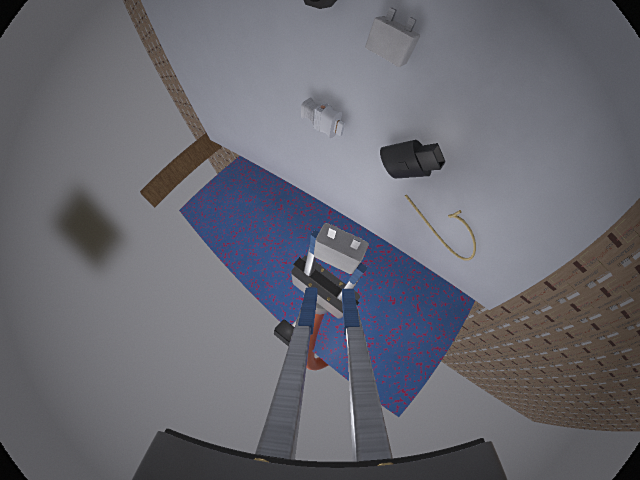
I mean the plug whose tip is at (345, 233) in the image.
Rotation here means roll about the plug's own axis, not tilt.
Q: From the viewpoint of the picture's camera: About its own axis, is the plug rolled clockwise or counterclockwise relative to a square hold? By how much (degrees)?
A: counterclockwise, 11.7°
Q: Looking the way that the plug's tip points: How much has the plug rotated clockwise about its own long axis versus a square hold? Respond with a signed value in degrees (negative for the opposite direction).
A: +11.7
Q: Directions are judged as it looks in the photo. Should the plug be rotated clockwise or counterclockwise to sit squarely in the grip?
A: clockwise
